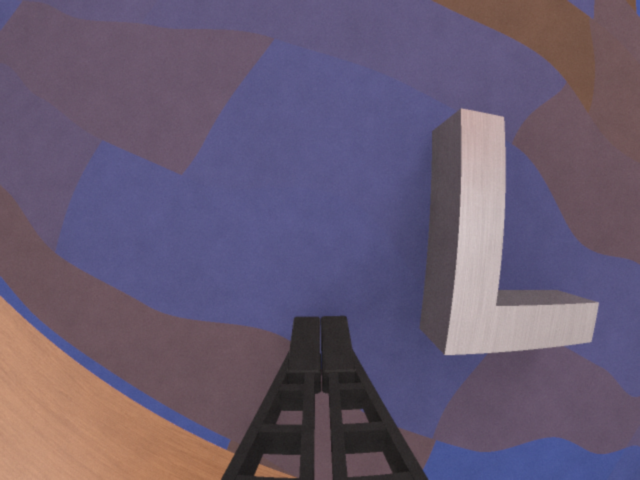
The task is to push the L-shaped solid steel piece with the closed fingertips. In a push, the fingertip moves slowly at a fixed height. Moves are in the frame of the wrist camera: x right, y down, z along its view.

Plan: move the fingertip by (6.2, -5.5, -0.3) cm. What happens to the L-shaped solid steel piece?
It slides, and turns clockwise by about 25° (seen from above).

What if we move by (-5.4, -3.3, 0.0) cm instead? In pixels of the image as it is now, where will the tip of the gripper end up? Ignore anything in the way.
(187, 243)

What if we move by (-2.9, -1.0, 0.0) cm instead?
(247, 301)
